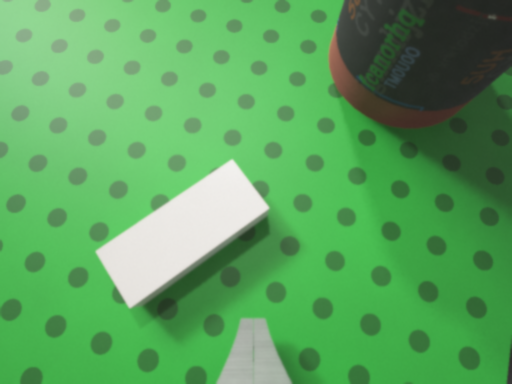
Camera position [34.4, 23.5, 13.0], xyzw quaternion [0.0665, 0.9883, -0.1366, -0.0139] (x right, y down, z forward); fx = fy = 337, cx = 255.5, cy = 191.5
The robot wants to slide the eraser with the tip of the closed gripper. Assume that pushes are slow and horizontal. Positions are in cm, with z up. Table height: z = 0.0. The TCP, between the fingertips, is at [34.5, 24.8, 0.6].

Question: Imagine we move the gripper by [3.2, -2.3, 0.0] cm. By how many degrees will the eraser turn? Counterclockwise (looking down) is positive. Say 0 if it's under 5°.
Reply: -18

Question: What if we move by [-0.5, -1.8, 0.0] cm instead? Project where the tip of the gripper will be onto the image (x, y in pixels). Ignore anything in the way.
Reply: [259, 272]
